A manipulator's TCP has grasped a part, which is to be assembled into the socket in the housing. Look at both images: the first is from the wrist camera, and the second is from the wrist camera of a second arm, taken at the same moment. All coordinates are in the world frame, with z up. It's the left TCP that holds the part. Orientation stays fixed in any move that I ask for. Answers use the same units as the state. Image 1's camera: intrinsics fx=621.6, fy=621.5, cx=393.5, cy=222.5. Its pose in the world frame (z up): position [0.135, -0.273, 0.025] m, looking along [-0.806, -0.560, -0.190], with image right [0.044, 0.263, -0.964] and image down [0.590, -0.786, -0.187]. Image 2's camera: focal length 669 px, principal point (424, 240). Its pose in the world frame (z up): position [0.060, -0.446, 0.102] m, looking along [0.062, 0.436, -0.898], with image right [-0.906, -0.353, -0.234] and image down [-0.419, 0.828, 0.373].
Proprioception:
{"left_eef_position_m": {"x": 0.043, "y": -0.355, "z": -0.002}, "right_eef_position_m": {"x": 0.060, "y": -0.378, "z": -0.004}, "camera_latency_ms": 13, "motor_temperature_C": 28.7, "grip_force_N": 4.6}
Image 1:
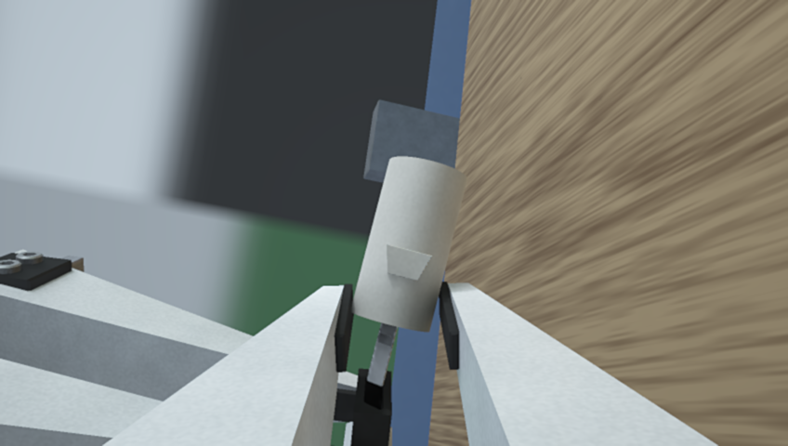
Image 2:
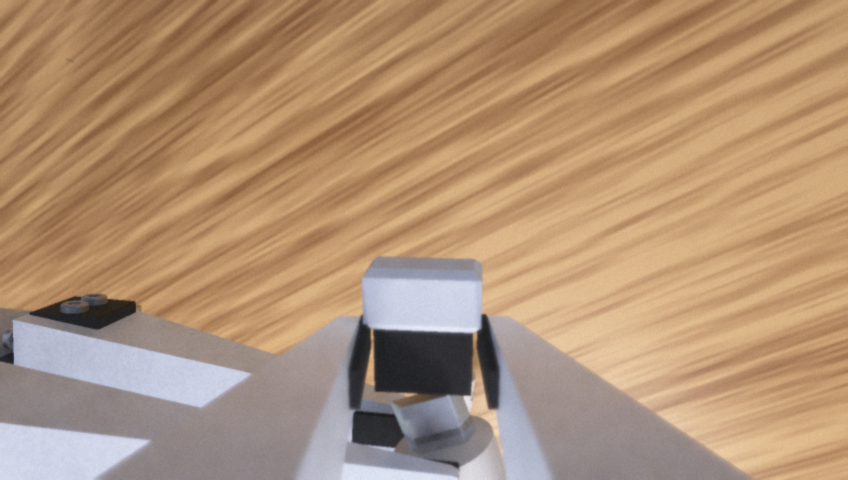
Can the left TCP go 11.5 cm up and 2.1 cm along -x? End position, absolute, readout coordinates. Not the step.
{"x": 0.022, "y": -0.355, "z": 0.113}
